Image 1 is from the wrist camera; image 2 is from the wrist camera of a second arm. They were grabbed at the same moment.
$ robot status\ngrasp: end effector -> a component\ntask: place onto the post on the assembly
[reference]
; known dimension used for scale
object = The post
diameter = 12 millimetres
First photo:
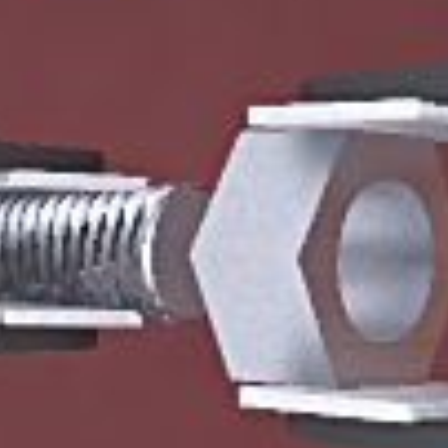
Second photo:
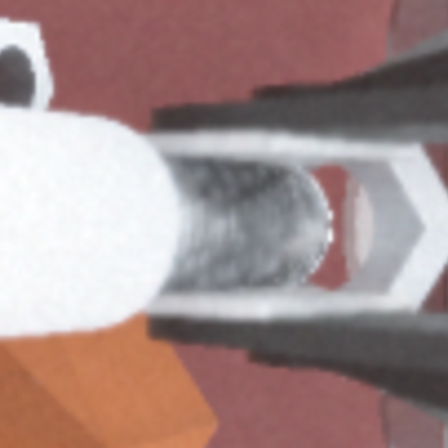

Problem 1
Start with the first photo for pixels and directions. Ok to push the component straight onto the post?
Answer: Yes. It's lined up and straight, so slide it straight on.
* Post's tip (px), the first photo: (193, 253)
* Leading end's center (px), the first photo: (277, 257)
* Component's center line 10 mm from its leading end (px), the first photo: (384, 260)
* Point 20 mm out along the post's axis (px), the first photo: (400, 261)
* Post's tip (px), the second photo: (266, 225)
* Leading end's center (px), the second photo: (304, 226)
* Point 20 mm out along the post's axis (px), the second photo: (349, 227)
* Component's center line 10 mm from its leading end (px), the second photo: (344, 226)
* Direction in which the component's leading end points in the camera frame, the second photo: [-0.61, 0.00, -0.79]
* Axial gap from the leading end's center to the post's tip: 8.7 mm
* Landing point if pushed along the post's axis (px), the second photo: (266, 225)
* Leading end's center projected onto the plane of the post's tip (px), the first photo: (193, 253)
